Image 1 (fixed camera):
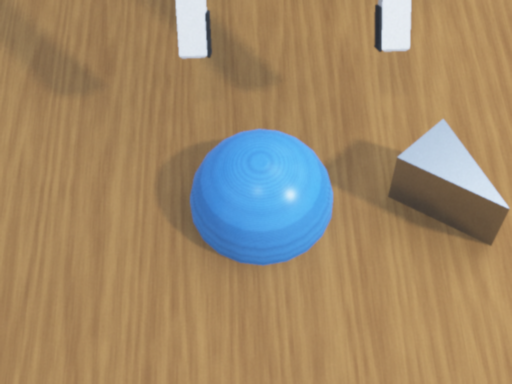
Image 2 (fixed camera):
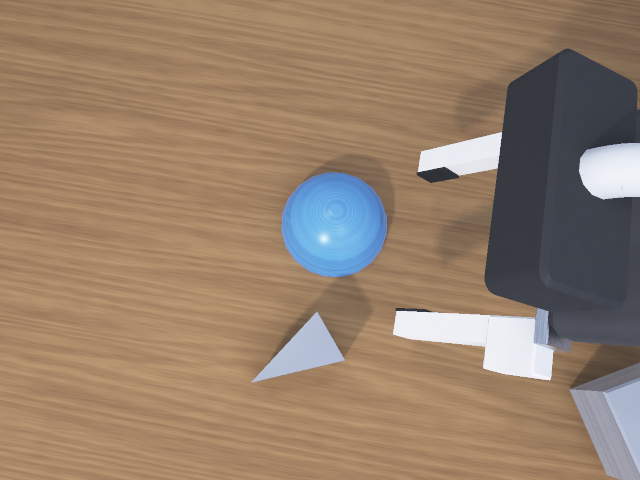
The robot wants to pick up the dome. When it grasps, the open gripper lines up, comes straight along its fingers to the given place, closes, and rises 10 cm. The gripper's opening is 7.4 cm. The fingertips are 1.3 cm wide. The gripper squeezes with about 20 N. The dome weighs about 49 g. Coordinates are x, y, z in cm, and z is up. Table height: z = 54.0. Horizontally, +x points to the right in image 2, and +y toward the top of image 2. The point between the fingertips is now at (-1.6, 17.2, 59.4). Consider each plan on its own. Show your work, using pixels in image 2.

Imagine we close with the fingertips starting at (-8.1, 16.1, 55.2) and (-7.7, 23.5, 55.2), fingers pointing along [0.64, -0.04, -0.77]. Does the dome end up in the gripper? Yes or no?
Open fingertips: (294, 276) and (302, 162)
Their height above the table: 1.2 cm
Way in: clear.
The fingers overlap it by 1.0 cm from their tips.
They meet a corner or a slope.
That's too steep for friction to hold.
Answer: No

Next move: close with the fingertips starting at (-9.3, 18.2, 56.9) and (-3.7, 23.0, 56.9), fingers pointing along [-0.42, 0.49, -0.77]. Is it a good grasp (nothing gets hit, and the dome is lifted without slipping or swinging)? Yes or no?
Open fingertips: (273, 235) and (367, 160)
Their height above the table: 2.9 cm
Way in: clear.
The fingers overlap it by 1.2 cm from their tips.
They meet a corner or a slope.
That's too steep for friction to hold.
Answer: No

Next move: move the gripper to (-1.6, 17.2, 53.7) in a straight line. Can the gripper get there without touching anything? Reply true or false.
Path of the gripper's tip: (413, 242) to (397, 263)
Height above the table: 5.4 cm to -0.3 cm
After 5.1 cm, a finger hits the table at (413, 207).
Answer: false
